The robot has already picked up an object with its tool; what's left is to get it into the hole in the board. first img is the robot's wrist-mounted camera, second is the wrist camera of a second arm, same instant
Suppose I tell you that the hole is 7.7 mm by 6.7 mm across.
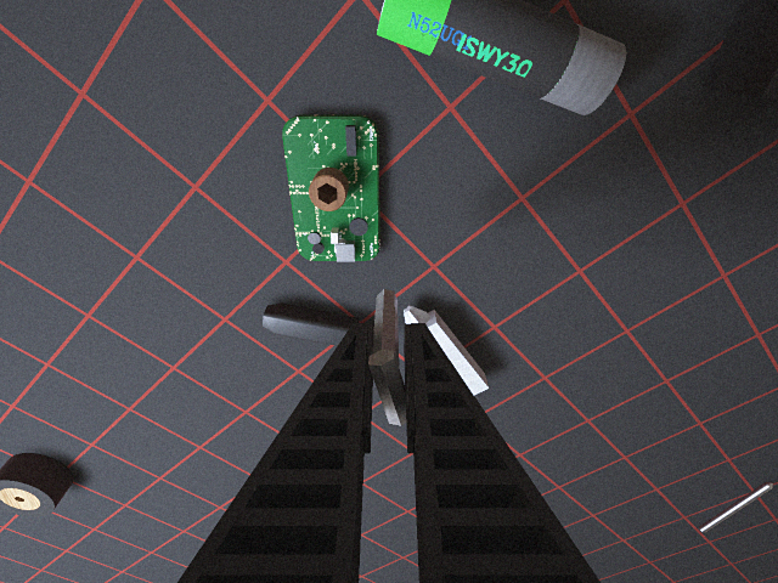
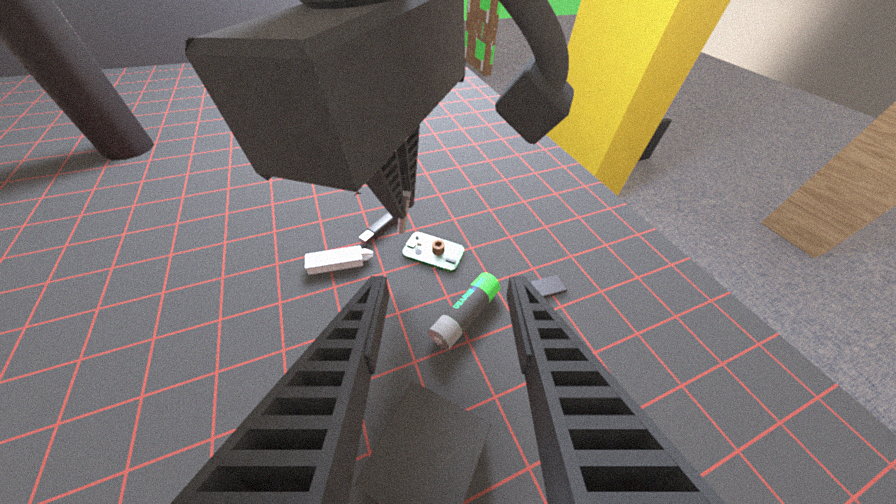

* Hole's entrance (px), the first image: [327, 193]
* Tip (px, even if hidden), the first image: [387, 297]
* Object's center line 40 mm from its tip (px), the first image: [385, 366]
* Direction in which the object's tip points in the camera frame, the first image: [0.01, -0.40, 0.92]
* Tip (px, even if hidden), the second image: [401, 231]
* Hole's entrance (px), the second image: [438, 243]
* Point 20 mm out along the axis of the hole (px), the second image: [438, 228]
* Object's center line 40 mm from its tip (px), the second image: [405, 196]
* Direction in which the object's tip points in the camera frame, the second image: [-0.19, 0.60, 0.77]
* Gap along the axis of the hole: 26 mm
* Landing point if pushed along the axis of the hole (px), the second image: [403, 251]
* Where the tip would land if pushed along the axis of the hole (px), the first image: [387, 260]
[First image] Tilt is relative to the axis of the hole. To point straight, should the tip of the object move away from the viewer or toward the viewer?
toward
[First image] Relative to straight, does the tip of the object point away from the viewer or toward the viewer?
away
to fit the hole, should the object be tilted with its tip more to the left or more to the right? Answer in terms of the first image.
left
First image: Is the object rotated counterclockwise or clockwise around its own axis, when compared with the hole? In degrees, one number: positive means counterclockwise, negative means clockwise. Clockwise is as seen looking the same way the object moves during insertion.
16
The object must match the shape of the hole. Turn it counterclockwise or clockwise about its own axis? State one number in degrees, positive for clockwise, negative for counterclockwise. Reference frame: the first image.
16
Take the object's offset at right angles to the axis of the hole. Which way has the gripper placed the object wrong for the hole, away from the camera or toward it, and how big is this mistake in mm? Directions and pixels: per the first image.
Away from the camera, 22 mm.
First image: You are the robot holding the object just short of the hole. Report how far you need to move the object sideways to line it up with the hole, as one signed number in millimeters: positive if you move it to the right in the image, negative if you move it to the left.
-25 mm
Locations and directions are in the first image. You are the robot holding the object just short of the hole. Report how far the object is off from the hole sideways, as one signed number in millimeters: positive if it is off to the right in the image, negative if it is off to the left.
+25 mm
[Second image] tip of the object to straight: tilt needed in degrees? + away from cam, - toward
-4°
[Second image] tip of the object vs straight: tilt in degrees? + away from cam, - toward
+4°
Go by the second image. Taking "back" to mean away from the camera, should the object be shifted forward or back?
back
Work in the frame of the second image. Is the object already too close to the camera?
Yes
